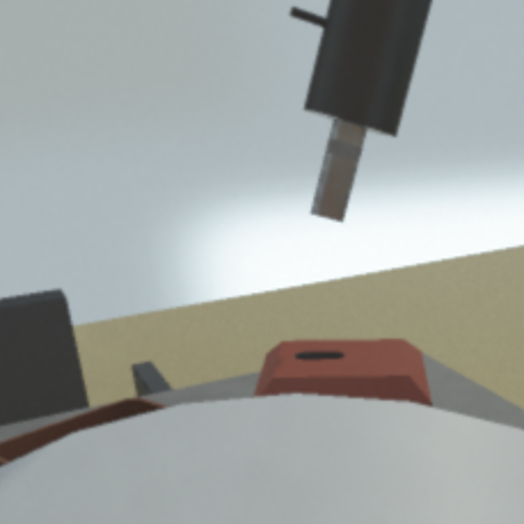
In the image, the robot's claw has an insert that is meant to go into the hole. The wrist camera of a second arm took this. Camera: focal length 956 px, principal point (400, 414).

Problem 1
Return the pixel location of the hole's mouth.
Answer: (319, 355)
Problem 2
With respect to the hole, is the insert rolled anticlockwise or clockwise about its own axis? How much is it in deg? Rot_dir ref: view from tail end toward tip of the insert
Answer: Can't tell exactly from this view: probably between 6 degrees clockwise and 24 degrees anticlockwise. I'd look again from closer, or from another side.
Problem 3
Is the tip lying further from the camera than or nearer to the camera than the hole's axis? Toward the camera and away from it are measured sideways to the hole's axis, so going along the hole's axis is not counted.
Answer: further
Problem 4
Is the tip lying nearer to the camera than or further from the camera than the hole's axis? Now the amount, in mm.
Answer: further, 30.2 mm
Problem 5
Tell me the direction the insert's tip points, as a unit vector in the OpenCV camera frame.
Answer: [-0.26, 0.94, 0.19]
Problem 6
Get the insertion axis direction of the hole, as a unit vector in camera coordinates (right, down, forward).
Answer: [0.00, 0.93, 0.36]
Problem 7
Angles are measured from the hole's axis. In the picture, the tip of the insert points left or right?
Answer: left
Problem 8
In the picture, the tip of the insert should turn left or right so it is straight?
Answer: right
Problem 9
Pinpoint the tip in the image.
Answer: (326, 218)
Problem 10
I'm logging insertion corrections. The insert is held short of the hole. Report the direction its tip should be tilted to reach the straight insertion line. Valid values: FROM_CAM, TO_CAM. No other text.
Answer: FROM_CAM
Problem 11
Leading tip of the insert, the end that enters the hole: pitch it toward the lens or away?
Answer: Away
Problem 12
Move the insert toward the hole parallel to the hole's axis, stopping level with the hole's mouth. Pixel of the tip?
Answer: (328, 291)
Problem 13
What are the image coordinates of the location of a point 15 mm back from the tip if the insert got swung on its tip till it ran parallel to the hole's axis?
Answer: (323, 105)
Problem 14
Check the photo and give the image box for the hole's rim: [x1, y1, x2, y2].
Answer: [294, 351, 343, 359]
